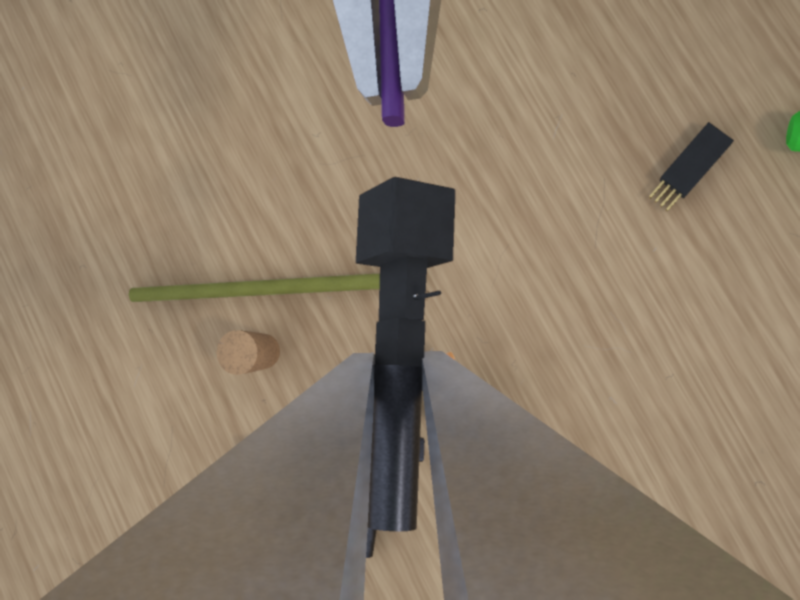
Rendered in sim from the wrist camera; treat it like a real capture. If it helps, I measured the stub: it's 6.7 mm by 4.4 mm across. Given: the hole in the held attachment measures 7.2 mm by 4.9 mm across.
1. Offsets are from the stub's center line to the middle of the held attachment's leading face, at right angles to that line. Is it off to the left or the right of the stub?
right
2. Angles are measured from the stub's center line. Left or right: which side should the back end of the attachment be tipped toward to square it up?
Right
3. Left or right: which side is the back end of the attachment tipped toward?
Left
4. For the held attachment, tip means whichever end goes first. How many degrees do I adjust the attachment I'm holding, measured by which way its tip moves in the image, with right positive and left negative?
-4°
